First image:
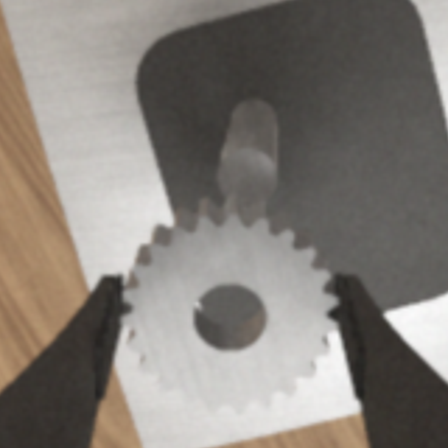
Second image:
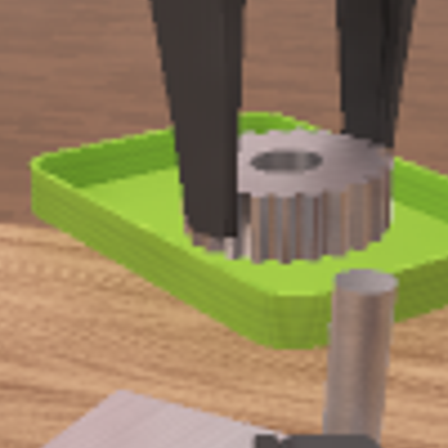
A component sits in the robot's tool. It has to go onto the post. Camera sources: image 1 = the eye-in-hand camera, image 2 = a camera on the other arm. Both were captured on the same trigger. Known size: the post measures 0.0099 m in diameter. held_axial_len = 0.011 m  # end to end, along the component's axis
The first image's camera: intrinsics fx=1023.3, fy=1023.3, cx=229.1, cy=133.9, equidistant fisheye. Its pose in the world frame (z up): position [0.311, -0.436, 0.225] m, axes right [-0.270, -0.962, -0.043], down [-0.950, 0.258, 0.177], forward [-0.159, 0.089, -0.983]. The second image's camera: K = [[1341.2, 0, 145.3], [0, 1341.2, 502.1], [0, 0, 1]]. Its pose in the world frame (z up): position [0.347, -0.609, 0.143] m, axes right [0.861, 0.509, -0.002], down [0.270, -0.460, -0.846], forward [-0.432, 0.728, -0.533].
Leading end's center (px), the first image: (229, 293)
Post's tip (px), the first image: (247, 177)
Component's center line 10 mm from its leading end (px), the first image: (229, 316)
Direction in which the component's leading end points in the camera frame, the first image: [0.00, -0.21, 0.98]
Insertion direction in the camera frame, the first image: [0.04, -0.18, 0.98]
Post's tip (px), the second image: (365, 281)
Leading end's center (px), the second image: (286, 224)
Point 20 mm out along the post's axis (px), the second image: (376, 155)
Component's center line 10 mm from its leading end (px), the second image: (286, 165)
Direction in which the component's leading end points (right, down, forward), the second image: [0.06, 0.84, 0.54]
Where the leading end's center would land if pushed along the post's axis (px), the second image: (285, 244)
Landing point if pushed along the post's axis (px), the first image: (230, 287)
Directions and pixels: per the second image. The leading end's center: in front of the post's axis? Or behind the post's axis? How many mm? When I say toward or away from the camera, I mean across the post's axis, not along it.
Behind, 14.0 mm
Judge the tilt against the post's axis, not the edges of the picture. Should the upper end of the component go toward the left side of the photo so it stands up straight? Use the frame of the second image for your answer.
No
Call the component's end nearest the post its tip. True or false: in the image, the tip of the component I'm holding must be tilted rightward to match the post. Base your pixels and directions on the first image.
True
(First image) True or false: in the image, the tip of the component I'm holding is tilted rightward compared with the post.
False
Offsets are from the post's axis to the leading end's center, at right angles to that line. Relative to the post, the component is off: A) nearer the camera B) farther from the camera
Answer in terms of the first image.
B
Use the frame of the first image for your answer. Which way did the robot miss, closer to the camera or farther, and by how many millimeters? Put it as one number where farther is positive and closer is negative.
+19.3 mm
